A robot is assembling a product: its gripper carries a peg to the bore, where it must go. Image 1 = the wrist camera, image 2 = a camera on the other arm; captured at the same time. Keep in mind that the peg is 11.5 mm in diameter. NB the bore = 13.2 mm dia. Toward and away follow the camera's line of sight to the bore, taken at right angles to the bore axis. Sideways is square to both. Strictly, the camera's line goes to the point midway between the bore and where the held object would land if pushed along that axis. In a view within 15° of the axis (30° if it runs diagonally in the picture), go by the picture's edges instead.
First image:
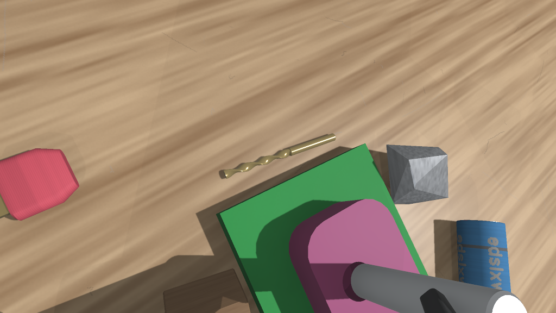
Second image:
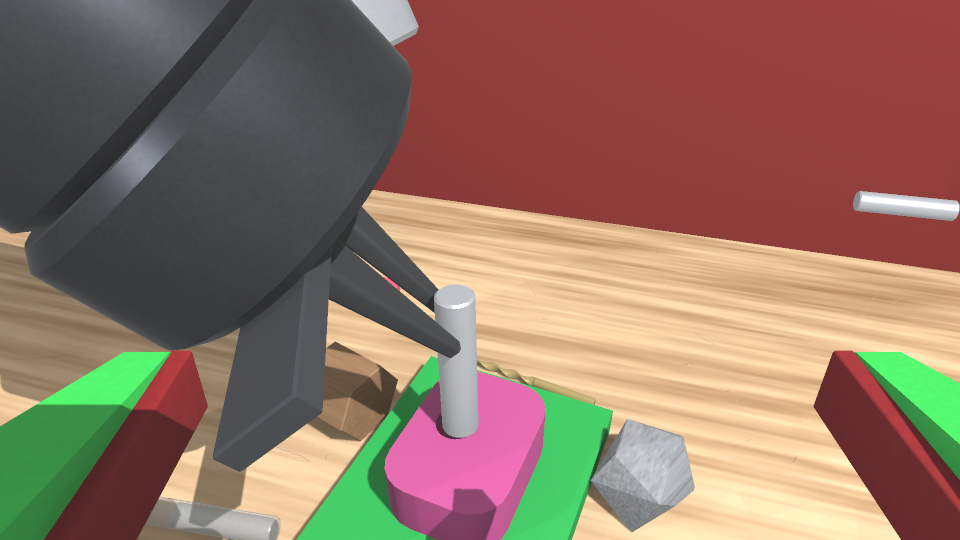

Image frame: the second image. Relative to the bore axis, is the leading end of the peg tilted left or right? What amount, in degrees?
right, 0.3°

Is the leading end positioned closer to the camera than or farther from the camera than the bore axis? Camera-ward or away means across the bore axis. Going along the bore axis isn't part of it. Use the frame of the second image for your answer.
closer

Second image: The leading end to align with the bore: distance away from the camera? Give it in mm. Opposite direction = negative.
1.4

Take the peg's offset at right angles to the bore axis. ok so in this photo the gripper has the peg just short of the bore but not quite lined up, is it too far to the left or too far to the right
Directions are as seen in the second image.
too far to the right

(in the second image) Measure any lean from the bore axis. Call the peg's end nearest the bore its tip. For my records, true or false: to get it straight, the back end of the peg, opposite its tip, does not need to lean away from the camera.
True

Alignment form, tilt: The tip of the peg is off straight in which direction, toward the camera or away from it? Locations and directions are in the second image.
The tip is off straight by 2.5° toward the camera.

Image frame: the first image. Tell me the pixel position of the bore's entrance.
(358, 281)

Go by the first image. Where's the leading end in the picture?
(364, 280)

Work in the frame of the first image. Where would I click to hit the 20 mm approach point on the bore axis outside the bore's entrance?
(399, 294)

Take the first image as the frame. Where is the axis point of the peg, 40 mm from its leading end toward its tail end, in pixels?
(463, 309)

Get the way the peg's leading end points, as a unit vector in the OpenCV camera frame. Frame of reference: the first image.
[-0.30, 0.22, 0.93]

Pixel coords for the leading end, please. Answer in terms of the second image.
(460, 425)

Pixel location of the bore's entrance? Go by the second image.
(456, 423)

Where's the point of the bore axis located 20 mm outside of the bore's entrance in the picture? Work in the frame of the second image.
(454, 377)

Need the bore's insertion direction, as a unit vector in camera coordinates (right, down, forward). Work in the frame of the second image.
[0.01, 0.82, 0.58]

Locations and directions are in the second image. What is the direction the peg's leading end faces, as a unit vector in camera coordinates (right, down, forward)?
[0.02, 0.84, 0.54]

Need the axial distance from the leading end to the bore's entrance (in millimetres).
0.4 mm

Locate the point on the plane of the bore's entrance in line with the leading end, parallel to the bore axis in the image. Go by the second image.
(460, 426)

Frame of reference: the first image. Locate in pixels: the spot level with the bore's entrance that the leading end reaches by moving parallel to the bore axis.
(363, 280)

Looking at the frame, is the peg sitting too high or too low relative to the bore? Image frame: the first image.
Too high
